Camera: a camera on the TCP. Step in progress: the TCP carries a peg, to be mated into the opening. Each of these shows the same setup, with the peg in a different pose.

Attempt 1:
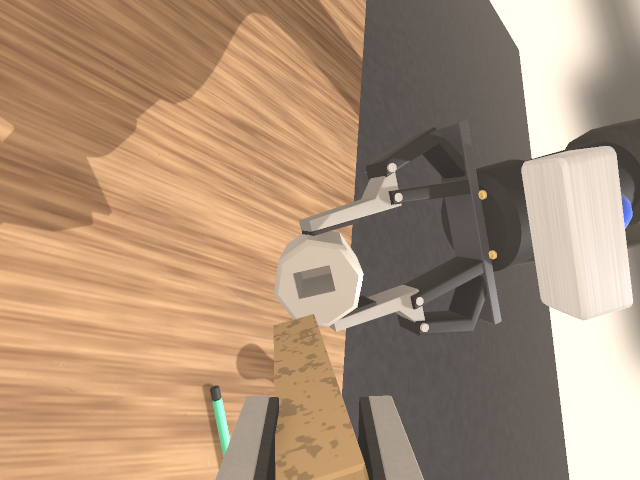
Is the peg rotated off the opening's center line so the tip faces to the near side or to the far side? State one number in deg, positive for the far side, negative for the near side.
2.9
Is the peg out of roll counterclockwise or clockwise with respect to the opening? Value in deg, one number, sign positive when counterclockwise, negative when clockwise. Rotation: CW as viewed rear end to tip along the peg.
0.8
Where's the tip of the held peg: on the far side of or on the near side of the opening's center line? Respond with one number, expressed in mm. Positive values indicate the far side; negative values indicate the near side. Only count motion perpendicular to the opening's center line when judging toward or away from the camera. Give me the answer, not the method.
12
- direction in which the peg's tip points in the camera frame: [-0.12, -0.13, 0.98]

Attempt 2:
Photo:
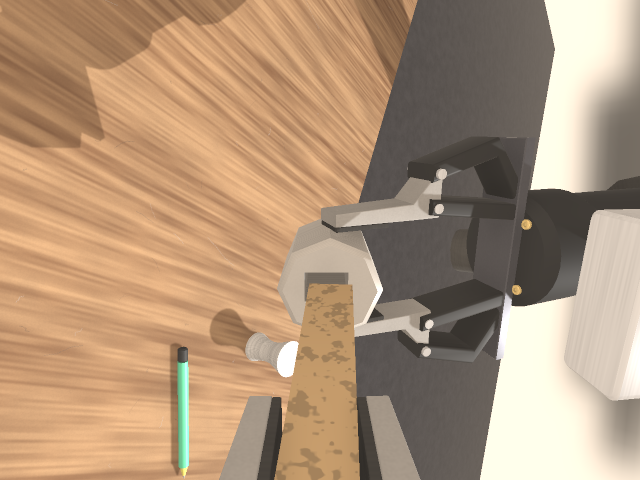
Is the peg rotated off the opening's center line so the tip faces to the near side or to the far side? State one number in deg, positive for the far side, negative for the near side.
-6.0
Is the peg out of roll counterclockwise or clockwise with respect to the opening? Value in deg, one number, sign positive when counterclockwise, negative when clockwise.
0.0
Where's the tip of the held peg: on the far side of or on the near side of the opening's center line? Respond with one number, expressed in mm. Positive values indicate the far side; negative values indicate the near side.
0
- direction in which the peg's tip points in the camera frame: [0.06, -0.37, 0.93]

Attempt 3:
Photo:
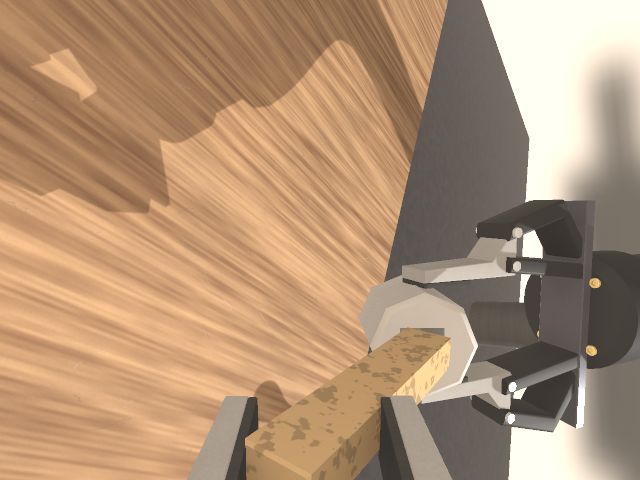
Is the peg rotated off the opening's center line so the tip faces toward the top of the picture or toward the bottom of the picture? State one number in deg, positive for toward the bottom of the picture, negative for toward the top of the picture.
-0.9
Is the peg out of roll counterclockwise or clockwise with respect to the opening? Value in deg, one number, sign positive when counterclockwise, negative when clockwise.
-3.3
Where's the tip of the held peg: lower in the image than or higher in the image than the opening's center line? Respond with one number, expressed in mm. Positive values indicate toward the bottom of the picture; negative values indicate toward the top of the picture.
-2
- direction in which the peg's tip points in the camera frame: [0.57, -0.08, 0.82]

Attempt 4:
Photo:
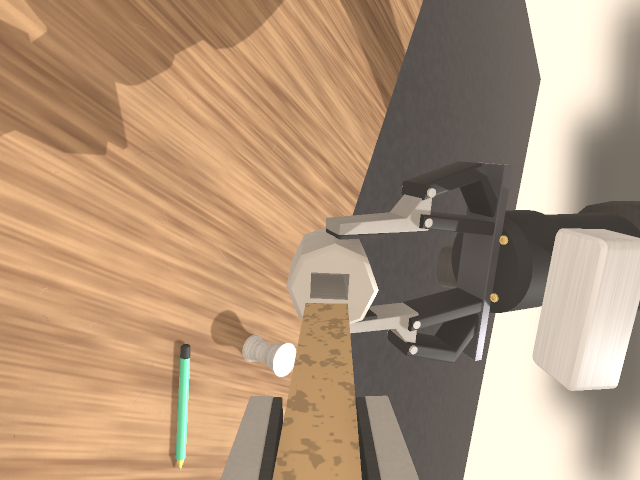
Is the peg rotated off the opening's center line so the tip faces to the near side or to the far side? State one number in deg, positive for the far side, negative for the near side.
0.2
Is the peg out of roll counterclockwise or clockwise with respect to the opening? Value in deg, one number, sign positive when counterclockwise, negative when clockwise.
2.6
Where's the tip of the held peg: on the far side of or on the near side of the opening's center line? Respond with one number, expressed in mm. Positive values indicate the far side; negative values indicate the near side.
1
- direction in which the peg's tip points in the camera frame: [0.04, -0.24, 0.97]

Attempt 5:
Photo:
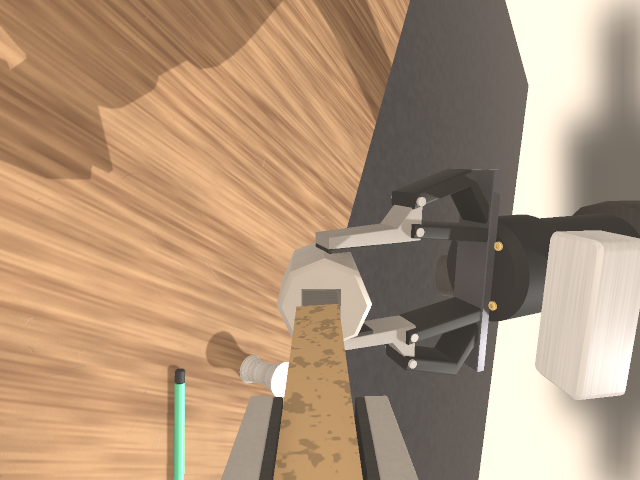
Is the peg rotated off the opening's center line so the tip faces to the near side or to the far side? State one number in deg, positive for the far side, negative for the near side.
-1.2
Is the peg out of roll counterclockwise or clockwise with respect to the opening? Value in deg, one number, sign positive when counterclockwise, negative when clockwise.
3.8
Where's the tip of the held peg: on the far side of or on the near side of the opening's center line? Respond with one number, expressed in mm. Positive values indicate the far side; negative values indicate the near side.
-2
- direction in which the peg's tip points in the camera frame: [-0.01, -0.22, 0.97]
